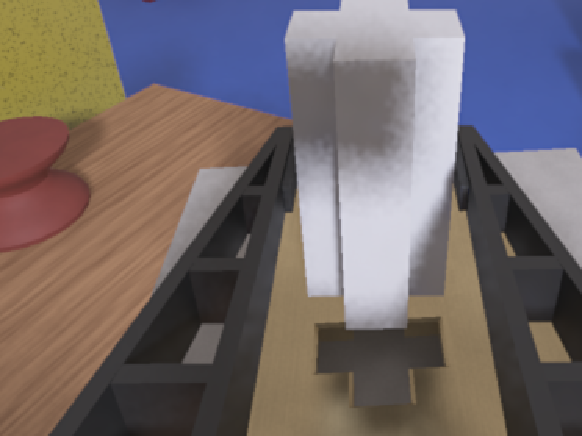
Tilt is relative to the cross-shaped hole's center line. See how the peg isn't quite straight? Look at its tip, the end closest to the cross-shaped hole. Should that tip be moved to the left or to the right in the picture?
Right
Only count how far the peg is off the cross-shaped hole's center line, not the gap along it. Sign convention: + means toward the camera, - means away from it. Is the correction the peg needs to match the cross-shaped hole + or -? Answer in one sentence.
The correction is +.
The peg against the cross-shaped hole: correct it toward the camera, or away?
toward the camera
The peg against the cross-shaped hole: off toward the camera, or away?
away
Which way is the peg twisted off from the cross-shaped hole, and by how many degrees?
Clockwise, 2°
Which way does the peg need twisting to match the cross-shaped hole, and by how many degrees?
Counterclockwise, 2°
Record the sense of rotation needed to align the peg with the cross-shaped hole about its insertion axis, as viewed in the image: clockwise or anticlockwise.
anticlockwise
